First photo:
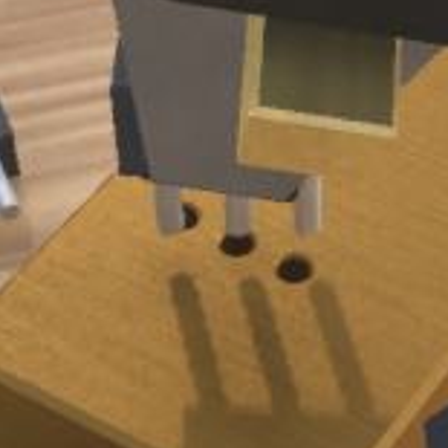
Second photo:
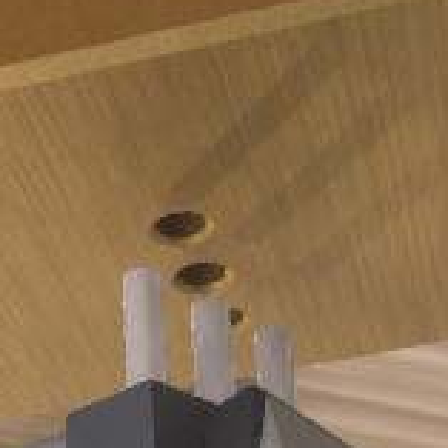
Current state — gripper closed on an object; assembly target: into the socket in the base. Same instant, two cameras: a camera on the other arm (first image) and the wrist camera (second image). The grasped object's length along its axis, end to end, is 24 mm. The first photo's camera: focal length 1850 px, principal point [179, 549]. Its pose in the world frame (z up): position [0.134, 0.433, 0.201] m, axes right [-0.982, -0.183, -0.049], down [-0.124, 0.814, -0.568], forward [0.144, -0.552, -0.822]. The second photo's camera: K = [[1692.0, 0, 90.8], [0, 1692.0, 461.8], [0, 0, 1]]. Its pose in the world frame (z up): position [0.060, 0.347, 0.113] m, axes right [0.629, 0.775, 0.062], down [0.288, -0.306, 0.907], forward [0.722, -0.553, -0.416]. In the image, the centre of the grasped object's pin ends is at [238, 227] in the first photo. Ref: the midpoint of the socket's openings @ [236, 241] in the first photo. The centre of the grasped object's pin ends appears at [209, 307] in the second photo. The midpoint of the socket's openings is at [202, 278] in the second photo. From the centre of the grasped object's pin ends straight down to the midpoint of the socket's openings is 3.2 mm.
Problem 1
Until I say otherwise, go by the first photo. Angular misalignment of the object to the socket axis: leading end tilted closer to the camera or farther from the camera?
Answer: Closer

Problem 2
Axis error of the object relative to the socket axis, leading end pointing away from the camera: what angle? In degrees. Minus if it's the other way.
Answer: -4

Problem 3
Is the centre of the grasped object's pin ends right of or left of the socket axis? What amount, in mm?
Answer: 0.3 mm right

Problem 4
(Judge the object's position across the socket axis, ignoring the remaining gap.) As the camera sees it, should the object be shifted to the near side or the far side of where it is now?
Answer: the far side

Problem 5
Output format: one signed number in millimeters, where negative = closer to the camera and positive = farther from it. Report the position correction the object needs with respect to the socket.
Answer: 0.8

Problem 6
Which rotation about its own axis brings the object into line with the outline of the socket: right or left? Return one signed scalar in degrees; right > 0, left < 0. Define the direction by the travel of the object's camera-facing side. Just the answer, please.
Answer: -30

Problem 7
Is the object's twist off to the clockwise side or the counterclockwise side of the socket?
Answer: counterclockwise
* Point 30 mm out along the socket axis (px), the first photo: [230, 40]
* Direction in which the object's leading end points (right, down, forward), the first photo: [0.07, 0.62, 0.78]
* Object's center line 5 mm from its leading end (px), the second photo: [213, 362]
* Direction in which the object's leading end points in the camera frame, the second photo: [-0.04, -0.93, 0.36]
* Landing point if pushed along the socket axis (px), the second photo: [206, 273]
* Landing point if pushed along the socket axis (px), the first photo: [239, 246]

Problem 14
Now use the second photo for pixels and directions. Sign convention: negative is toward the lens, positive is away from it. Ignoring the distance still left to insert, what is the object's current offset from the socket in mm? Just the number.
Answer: -0.7

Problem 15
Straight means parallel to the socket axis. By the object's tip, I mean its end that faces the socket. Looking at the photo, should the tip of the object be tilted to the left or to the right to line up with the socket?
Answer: To the left.

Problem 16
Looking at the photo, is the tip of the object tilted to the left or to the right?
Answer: To the right.
